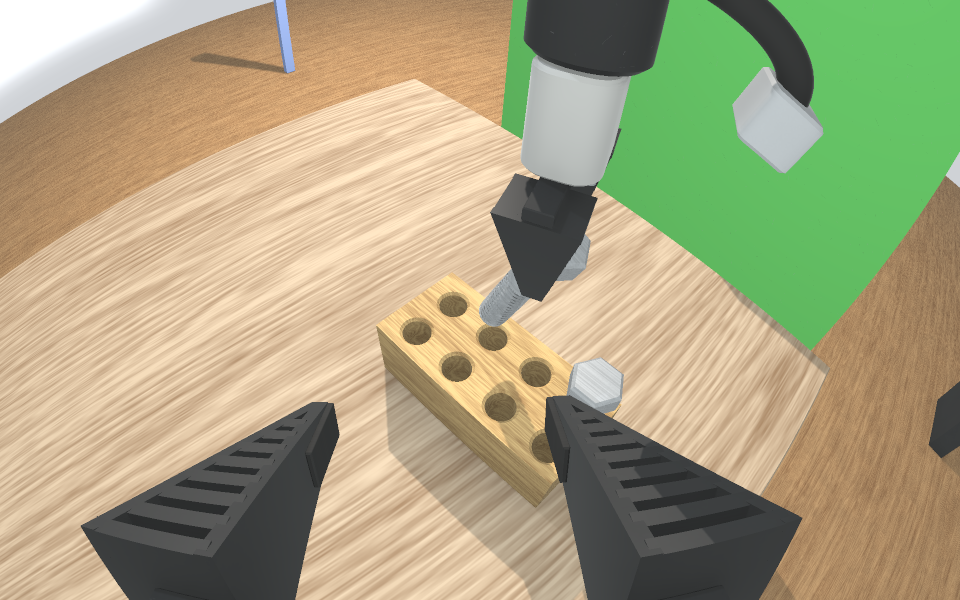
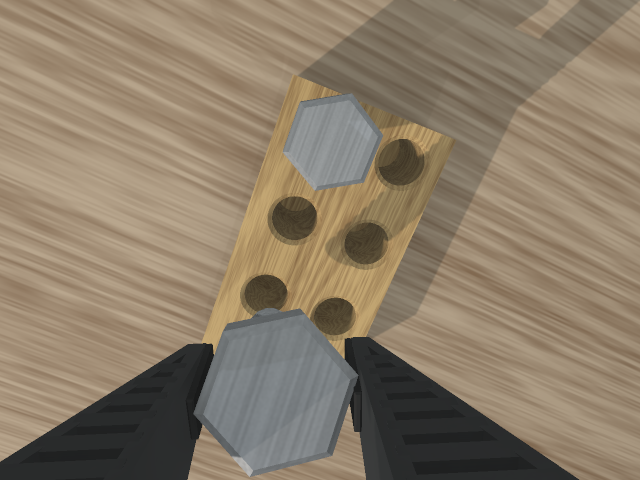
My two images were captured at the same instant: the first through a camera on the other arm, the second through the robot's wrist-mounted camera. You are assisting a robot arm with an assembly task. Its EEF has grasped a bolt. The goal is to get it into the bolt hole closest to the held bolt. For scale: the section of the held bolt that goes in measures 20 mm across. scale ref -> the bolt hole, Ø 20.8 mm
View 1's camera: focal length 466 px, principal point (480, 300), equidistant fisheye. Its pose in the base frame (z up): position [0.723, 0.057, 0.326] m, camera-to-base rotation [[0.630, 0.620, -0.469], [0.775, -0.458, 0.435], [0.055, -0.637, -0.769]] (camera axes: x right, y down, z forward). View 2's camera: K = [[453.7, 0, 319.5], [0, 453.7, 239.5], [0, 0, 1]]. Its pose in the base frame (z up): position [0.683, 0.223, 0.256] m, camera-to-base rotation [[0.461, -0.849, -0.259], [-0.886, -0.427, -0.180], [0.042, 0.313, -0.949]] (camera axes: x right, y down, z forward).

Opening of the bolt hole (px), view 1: (493, 337)
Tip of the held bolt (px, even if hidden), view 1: (492, 313)
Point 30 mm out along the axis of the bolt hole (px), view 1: (496, 310)
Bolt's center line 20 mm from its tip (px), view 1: (504, 300)
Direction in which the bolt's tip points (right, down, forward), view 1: [-0.35, 0.41, 0.84]
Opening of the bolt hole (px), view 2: (266, 296)
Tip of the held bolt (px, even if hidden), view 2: (270, 331)
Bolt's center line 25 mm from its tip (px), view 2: (271, 341)
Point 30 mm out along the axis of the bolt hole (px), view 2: (260, 327)
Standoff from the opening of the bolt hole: 30.8 mm
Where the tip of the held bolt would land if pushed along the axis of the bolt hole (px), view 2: (274, 299)
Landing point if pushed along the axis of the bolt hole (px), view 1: (489, 340)
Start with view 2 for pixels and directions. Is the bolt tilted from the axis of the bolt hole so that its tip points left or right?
Left
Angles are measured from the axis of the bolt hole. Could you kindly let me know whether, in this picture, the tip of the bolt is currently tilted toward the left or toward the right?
The tip is tilted toward the left.
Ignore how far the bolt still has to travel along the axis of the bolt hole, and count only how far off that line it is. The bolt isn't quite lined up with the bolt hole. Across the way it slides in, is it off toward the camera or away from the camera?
away
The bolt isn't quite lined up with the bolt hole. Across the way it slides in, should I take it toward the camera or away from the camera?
toward
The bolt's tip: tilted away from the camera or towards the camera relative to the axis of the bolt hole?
Away
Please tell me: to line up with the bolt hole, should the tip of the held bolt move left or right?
Left
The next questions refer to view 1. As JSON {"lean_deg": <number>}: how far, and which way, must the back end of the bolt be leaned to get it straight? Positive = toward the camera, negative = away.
{"lean_deg": -11}
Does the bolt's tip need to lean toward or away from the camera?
It needs to lean toward the camera.
